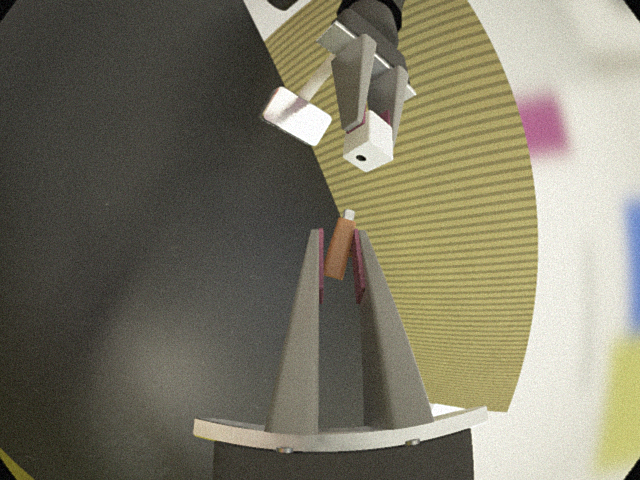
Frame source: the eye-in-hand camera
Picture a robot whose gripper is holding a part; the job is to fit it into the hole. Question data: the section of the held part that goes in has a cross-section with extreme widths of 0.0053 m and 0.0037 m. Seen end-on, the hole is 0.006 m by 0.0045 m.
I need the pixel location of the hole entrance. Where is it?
(361, 158)
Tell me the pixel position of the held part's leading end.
(349, 211)
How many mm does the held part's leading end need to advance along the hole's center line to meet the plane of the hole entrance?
30 mm
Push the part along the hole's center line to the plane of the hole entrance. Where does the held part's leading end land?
(354, 159)
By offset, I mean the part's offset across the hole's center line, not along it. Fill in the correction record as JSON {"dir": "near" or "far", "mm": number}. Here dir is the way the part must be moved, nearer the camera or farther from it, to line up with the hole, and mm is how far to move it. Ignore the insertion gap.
{"dir": "near", "mm": 2}
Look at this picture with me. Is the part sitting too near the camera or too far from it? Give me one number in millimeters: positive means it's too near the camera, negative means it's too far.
-2 mm
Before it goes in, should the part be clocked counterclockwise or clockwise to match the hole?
clockwise
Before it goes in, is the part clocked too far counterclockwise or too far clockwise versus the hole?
counterclockwise
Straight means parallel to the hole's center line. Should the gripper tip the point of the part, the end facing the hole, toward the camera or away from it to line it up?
Away from it
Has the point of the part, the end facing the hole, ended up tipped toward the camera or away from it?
Toward the camera
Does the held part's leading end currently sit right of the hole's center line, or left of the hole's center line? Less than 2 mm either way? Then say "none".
left
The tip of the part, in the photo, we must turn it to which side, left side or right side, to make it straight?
left
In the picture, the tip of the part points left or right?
right
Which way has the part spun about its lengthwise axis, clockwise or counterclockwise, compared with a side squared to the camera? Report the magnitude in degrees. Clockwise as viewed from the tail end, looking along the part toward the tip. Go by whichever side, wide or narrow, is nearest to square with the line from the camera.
Hard to tell from this view: somewhere between 25° clockwise and 14° counterclockwise. I'd look again from closer, or from another side.
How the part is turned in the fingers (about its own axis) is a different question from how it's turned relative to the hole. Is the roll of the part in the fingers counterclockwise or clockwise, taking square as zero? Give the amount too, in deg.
Can't tell exactly from this view: somewhere between 32° clockwise and 6° counterclockwise. I'd look again from closer, or from another side.
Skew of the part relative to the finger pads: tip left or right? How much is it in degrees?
16° right
